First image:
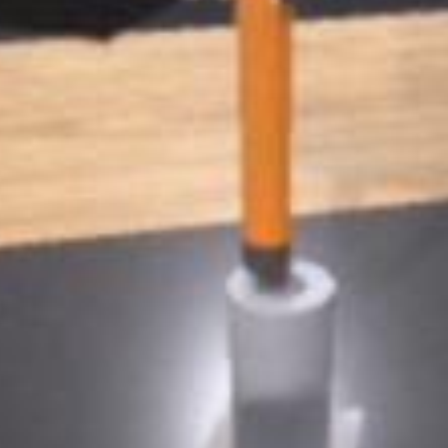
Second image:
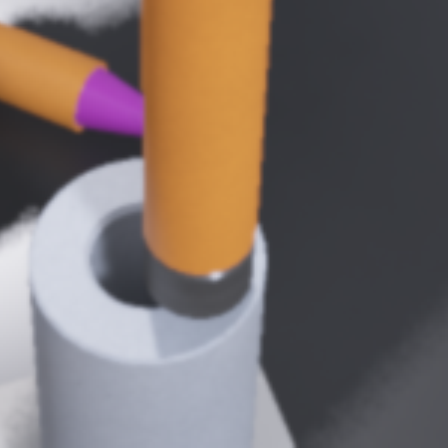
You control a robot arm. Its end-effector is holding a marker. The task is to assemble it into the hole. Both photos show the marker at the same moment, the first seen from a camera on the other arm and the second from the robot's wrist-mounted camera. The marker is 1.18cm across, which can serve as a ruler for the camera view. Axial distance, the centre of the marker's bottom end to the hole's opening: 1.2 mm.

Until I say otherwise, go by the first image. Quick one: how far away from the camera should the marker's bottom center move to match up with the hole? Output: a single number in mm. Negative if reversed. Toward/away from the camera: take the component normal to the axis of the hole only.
-5.7

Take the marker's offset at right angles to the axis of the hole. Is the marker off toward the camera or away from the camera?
away from the camera
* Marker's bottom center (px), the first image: (267, 268)
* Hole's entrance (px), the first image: (280, 283)
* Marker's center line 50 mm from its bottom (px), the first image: (264, 67)
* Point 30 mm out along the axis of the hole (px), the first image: (280, 167)
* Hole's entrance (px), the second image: (146, 254)
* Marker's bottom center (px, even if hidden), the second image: (198, 275)
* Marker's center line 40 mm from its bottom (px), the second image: (205, 23)
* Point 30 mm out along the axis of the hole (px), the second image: (146, 73)
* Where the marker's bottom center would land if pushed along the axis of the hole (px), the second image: (198, 282)
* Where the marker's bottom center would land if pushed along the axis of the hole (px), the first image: (267, 272)

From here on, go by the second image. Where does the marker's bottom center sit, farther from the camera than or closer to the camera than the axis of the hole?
Closer

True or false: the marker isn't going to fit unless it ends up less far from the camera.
False
